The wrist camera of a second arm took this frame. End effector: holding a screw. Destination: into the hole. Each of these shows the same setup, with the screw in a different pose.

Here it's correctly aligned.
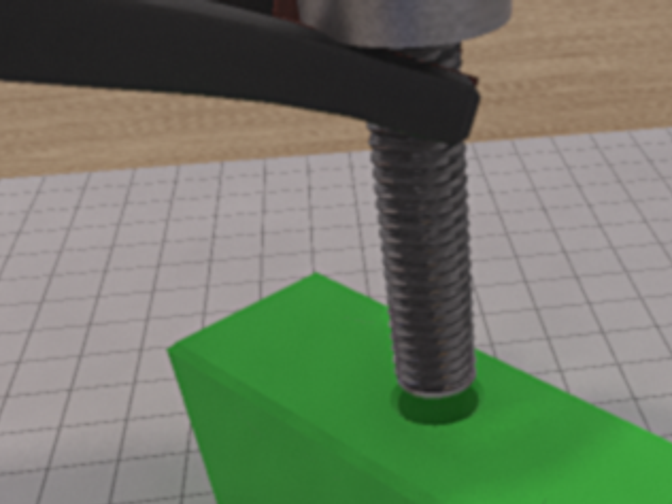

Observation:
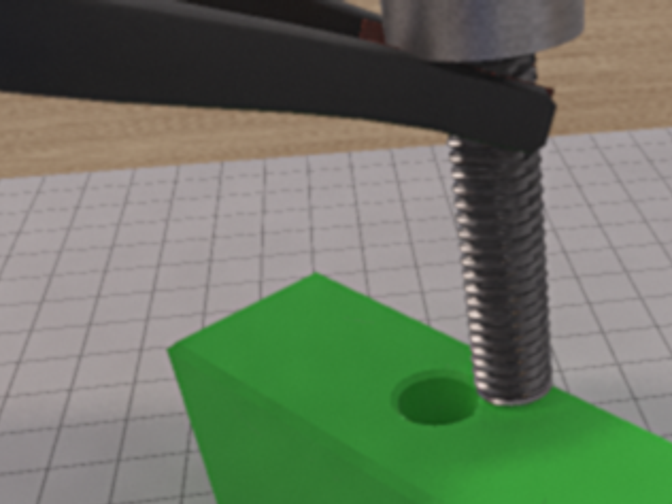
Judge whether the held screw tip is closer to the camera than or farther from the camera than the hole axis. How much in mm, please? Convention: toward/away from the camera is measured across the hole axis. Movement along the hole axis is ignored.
farther, 1.3 mm
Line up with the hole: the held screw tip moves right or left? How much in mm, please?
left, 15.3 mm
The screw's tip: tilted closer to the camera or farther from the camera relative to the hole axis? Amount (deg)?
closer, 3.5 deg
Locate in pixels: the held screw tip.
x=514, y=386
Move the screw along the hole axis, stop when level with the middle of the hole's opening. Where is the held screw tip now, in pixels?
x=514, y=389
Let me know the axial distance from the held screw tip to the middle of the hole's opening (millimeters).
0.8 mm

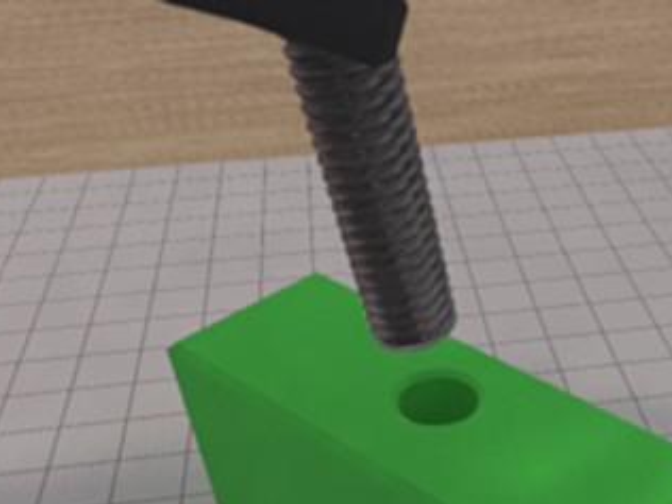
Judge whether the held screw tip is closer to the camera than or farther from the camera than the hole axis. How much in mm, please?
closer, 6.0 mm
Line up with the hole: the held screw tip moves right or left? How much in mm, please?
right, 3.1 mm
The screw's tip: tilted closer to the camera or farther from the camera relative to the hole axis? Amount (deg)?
farther, 3.6 deg
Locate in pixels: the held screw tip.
x=414, y=326
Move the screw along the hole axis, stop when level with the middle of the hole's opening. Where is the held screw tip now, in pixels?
x=423, y=416
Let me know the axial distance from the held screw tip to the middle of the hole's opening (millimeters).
20.0 mm

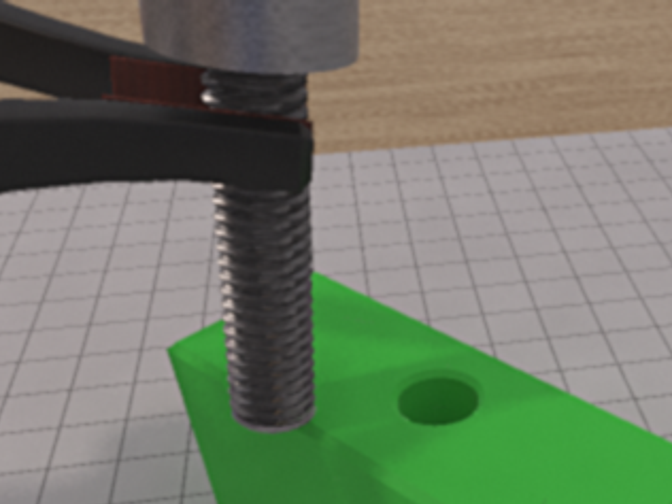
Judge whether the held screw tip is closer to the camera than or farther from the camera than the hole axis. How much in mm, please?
closer, 0.2 mm
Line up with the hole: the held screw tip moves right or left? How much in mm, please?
right, 31.7 mm
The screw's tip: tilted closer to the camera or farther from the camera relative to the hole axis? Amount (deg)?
closer, 3.8 deg
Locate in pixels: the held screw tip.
x=273, y=412
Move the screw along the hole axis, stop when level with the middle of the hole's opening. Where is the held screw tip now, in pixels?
x=275, y=418
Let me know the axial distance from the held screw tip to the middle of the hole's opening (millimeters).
1.6 mm

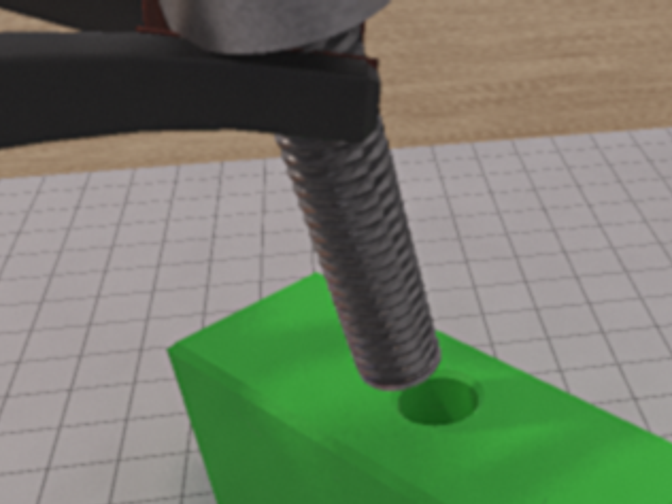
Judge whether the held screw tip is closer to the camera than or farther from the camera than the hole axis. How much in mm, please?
closer, 6.1 mm
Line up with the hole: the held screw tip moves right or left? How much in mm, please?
right, 6.6 mm
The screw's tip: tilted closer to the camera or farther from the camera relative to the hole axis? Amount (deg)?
farther, 7.9 deg
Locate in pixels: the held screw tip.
x=399, y=363
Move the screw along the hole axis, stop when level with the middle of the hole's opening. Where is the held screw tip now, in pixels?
x=406, y=417
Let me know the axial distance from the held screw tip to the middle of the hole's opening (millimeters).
12.6 mm

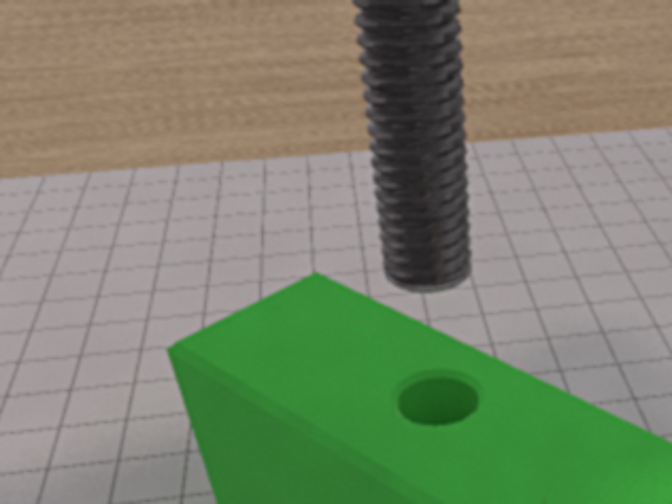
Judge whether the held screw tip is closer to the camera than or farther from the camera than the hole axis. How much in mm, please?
closer, 0.1 mm
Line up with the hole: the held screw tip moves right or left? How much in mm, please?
left, 0.1 mm
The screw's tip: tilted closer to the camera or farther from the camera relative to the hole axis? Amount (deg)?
0.0 deg
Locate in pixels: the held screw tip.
x=428, y=272
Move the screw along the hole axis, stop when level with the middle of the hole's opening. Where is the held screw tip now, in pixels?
x=438, y=396
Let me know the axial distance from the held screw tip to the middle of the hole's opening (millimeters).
27.2 mm

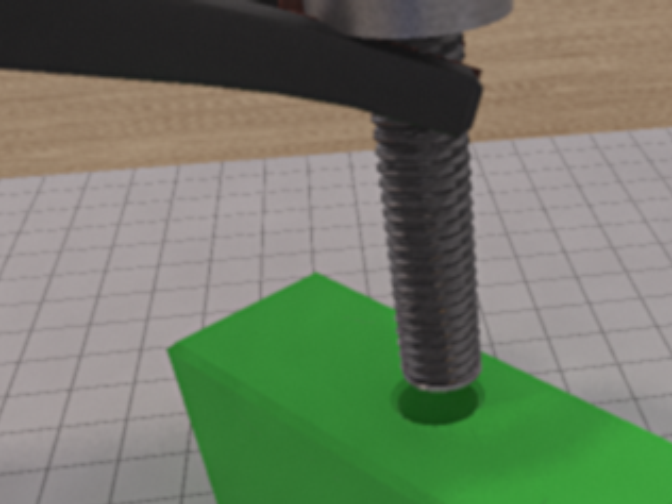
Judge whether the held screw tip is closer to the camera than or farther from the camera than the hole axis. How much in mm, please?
farther, 1.3 mm
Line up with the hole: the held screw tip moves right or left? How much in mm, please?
left, 1.2 mm
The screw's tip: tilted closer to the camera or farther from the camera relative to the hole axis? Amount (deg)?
closer, 0.8 deg
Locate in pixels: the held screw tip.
x=442, y=371
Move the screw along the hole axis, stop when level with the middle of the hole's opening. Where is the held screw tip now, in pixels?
x=443, y=391
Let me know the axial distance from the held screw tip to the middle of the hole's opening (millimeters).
5.0 mm

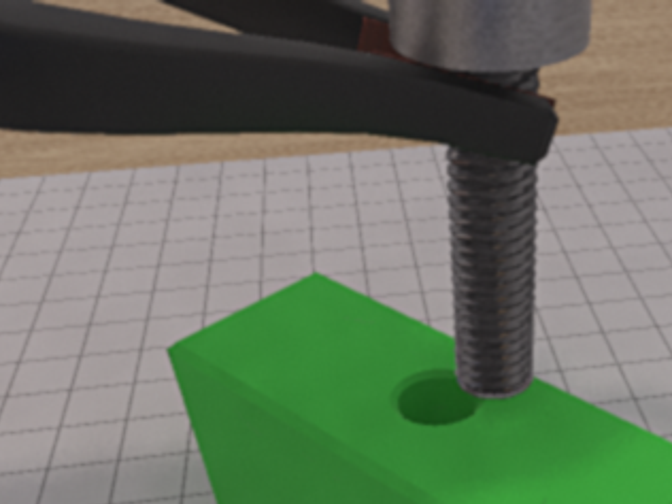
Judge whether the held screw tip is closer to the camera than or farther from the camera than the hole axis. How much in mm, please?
farther, 4.8 mm
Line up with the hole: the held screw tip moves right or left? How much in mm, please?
left, 11.6 mm
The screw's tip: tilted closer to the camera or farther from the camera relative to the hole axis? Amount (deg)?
farther, 0.5 deg
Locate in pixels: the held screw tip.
x=494, y=378
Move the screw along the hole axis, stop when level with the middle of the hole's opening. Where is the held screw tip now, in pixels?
x=494, y=379
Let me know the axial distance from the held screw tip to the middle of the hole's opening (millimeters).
0.2 mm
